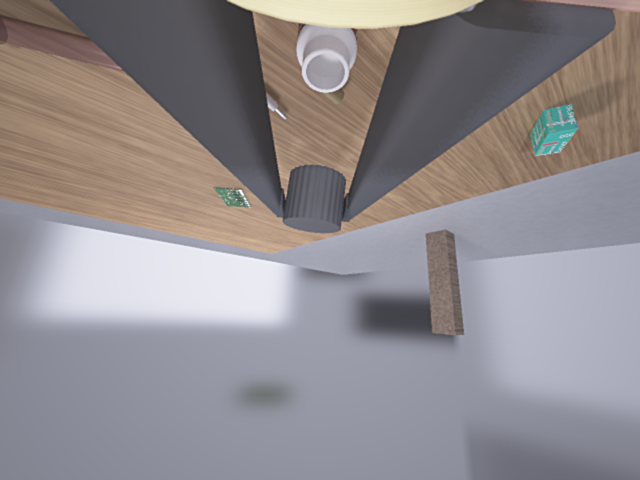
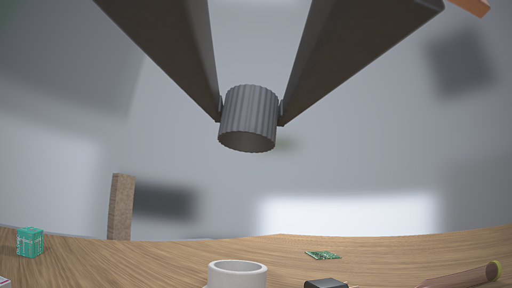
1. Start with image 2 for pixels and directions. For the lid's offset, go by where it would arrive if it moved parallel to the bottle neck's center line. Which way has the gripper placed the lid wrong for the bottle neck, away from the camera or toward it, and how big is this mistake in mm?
Away from the camera, 12.4 mm.
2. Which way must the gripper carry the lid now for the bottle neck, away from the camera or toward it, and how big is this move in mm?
Toward the camera, 12.4 mm.
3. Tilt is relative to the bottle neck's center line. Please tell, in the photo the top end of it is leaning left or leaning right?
right
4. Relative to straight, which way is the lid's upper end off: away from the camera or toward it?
Its upper end is off away from the camera.
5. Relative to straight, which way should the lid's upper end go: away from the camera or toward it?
Its upper end should go toward the camera.
